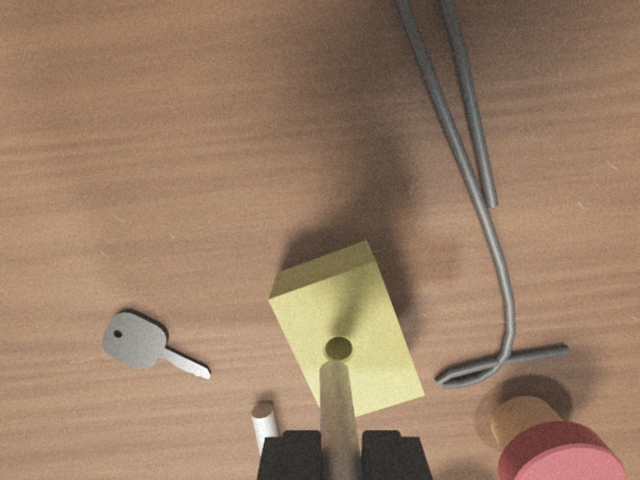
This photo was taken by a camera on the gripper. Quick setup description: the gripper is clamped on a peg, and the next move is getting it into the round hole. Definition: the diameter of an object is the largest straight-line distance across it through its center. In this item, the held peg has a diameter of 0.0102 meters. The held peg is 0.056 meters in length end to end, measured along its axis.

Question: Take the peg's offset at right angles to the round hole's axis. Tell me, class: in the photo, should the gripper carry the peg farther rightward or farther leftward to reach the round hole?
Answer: It should carry it farther rightward.
